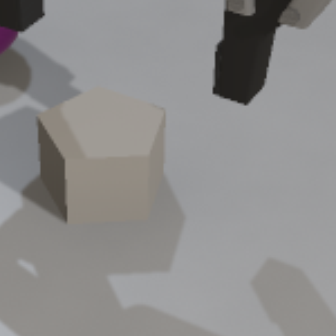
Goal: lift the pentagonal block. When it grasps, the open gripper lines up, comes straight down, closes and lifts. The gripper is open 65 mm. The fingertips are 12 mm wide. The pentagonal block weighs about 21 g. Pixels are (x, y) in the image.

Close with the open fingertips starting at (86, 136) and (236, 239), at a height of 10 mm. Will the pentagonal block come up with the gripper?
No
